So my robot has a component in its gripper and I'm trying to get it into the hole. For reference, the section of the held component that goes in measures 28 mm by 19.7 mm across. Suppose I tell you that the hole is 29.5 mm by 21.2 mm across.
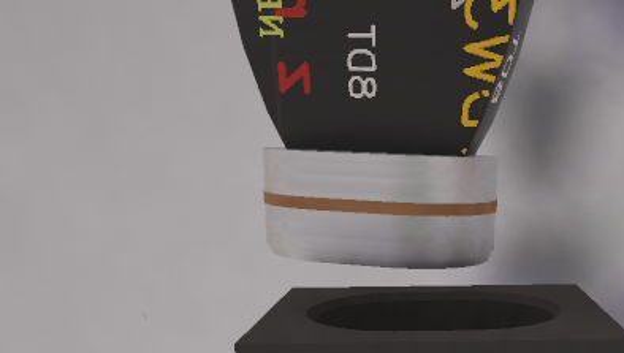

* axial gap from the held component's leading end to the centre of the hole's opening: 6.7 mm
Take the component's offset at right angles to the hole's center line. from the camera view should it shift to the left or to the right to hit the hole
to the right
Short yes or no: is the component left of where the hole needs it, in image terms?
Yes
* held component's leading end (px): (380, 253)
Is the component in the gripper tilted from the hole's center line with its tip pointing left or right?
left
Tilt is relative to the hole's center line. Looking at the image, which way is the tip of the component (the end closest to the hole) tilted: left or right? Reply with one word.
left
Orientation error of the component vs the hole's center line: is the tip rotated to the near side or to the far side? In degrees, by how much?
1° to the far side
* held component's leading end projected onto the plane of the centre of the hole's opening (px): (381, 307)
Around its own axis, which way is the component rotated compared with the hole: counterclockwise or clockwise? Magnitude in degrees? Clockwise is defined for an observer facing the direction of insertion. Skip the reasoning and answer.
14° clockwise
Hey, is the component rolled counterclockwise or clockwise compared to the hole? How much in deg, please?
14° clockwise
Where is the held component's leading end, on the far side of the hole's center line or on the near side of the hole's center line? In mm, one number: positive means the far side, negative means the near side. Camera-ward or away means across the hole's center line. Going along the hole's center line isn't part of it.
1.6
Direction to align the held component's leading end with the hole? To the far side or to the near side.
near side
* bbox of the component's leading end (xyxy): [272, 240, 487, 269]
